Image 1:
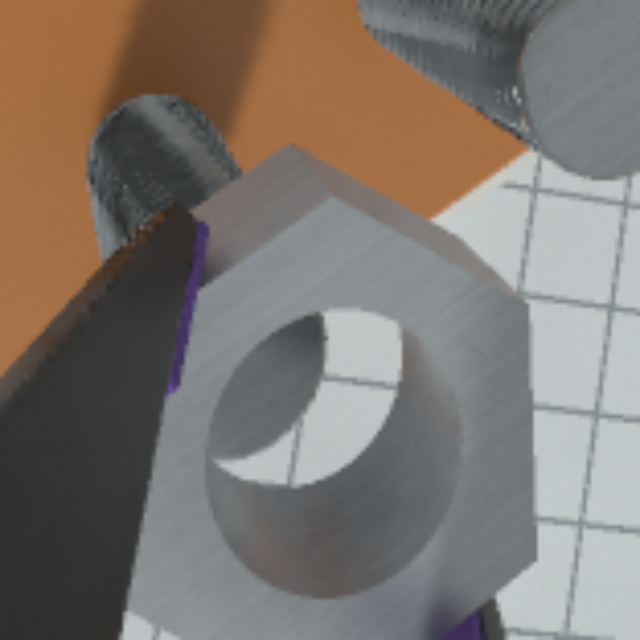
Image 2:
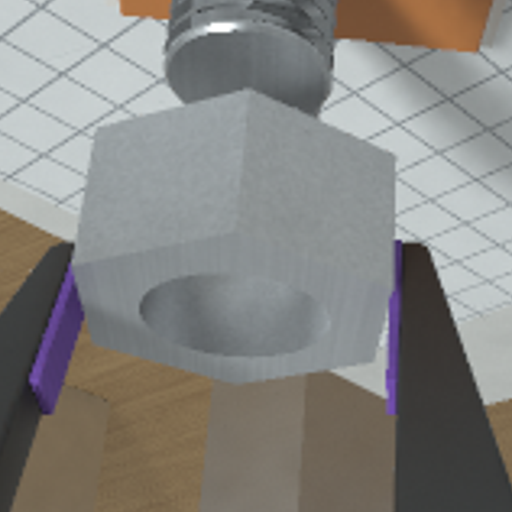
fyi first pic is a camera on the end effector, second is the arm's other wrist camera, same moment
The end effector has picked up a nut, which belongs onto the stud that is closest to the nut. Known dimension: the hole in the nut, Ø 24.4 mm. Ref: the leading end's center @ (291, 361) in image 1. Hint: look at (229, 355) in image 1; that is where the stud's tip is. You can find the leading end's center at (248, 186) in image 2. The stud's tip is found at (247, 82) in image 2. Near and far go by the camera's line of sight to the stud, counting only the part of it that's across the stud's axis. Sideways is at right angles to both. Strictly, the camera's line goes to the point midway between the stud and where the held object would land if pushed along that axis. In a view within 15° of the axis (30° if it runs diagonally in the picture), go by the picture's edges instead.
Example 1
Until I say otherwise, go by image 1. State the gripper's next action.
Shift the nut 6 mm to the left and 2 mm away from the viewer. Then slide it straight on.
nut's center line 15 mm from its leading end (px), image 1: (322, 425)
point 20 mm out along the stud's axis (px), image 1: (261, 434)
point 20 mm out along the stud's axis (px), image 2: (235, 204)
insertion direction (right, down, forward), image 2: [0.00, -0.88, 0.47]
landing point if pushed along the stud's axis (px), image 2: (255, 109)
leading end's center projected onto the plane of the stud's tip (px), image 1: (268, 314)
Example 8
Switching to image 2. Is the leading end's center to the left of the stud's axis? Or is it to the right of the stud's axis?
right
